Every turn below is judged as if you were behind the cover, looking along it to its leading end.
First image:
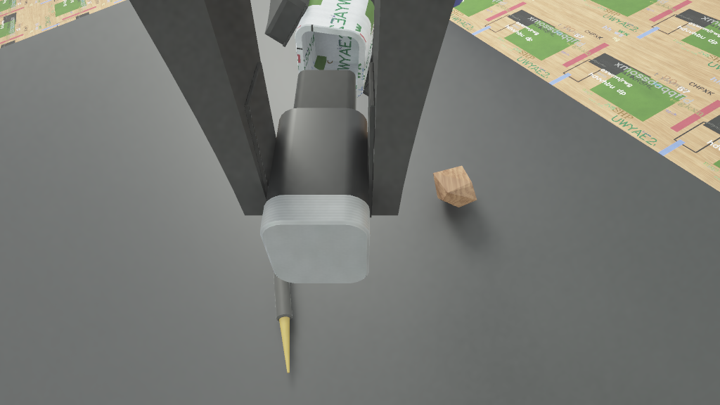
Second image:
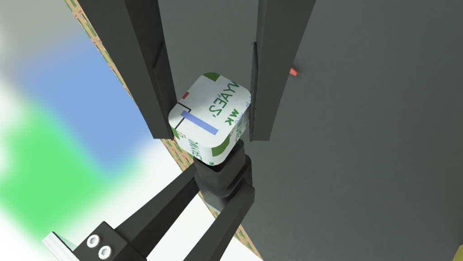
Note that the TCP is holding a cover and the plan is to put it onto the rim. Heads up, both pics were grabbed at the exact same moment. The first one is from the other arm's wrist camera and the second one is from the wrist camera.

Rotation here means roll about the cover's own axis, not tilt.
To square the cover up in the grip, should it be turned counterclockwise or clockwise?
counterclockwise
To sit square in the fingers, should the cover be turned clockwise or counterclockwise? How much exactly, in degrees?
counterclockwise, 31.0°
